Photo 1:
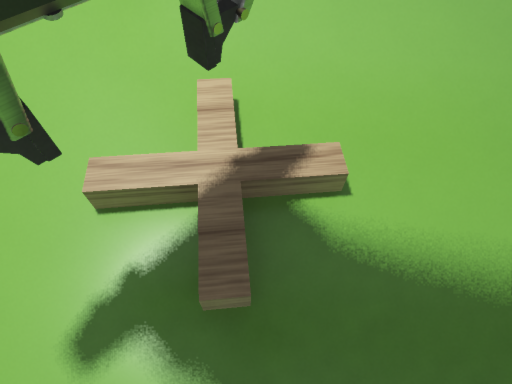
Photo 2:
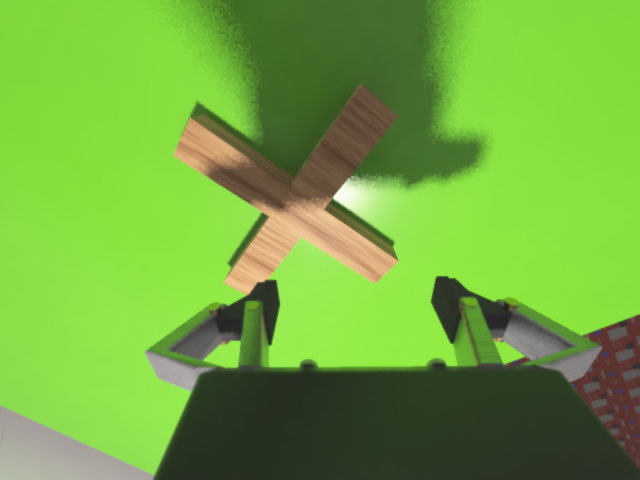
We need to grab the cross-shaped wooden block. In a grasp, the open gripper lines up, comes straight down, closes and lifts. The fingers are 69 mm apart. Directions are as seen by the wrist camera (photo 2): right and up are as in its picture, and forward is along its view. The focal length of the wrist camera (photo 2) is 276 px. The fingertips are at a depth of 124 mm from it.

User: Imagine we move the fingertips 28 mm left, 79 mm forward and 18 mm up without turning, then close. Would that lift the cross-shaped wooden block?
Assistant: No.

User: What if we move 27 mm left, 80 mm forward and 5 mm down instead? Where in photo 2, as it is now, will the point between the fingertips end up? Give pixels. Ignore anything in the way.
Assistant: (305, 277)

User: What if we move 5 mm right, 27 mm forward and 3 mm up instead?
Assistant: (357, 275)

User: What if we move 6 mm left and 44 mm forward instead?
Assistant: (336, 277)

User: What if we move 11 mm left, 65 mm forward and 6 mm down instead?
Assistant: (327, 282)

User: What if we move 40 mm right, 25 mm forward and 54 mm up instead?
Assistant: (422, 182)

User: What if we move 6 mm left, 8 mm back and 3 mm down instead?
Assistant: (344, 302)

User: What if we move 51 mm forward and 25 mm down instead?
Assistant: (344, 315)

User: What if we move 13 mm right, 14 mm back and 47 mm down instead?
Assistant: (390, 415)
